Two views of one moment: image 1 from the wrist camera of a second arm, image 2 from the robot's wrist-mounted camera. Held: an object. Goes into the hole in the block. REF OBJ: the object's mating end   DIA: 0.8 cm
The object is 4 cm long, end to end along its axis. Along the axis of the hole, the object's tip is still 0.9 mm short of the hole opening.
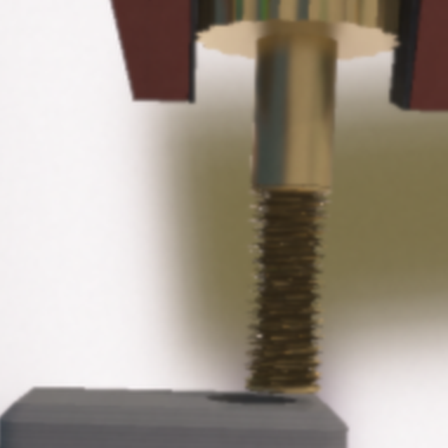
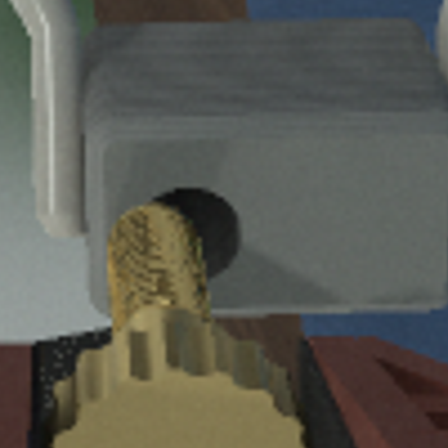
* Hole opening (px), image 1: [251, 399]
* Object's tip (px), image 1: [282, 390]
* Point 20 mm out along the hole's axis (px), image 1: [259, 190]
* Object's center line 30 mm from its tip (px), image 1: [295, 72]
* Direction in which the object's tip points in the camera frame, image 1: [-0.03, 0.98, 0.18]
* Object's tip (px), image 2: [152, 244]
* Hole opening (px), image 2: [188, 236]
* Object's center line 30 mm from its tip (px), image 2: [172, 419]
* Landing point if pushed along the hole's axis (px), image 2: [152, 239]
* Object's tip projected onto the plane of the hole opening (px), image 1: [282, 399]
